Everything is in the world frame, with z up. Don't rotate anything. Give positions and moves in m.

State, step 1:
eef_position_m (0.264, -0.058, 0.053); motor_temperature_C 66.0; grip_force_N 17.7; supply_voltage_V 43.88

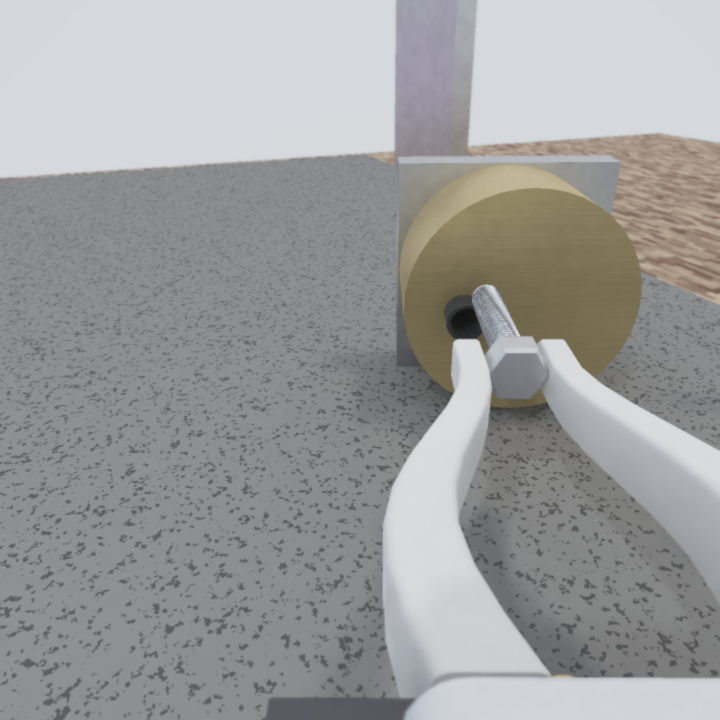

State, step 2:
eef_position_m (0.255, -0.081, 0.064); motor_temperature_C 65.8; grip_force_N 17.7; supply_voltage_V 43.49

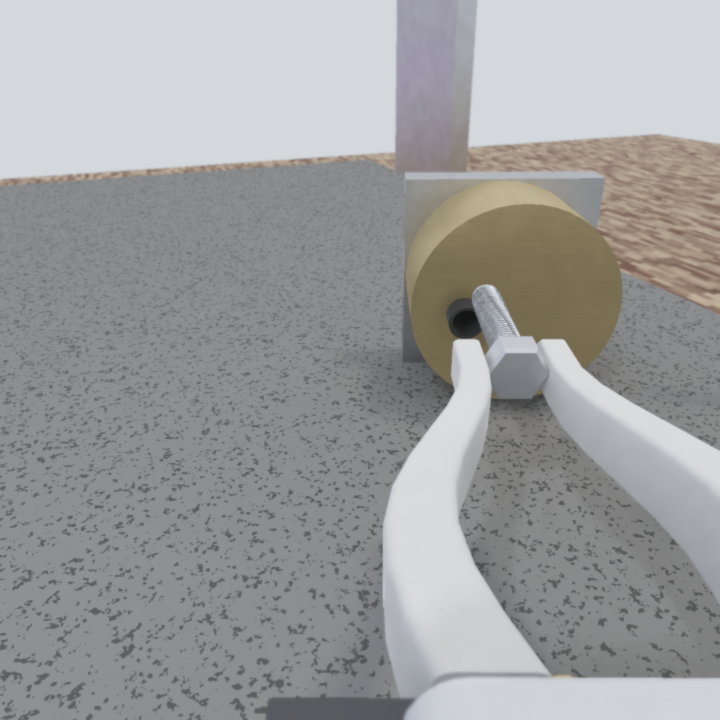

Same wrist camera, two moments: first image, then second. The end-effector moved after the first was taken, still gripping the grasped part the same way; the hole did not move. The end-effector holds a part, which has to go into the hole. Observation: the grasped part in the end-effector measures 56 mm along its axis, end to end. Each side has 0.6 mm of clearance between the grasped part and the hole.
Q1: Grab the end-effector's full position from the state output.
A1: (0.255, -0.081, 0.064)

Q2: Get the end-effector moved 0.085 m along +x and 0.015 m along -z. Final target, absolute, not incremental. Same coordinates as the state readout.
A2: (0.340, -0.081, 0.049)

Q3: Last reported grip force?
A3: 17.7 N

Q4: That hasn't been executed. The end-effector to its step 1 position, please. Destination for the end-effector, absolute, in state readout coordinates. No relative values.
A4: (0.264, -0.058, 0.053)
